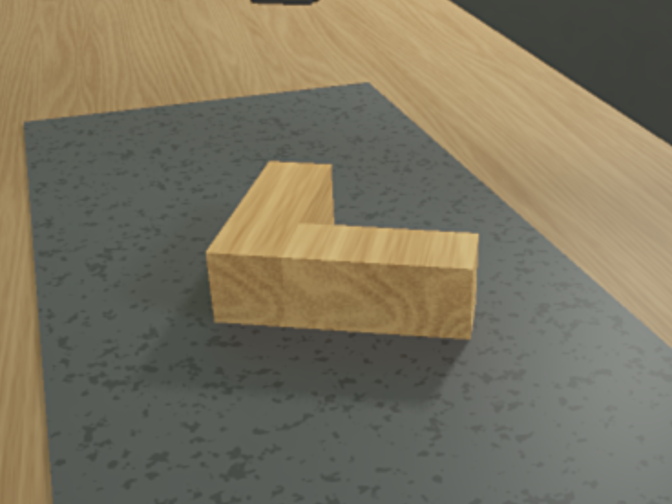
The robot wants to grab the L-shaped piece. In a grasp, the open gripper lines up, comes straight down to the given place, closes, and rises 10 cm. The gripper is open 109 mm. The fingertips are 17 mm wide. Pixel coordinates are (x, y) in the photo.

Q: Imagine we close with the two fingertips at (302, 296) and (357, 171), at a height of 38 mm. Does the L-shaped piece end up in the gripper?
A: No.
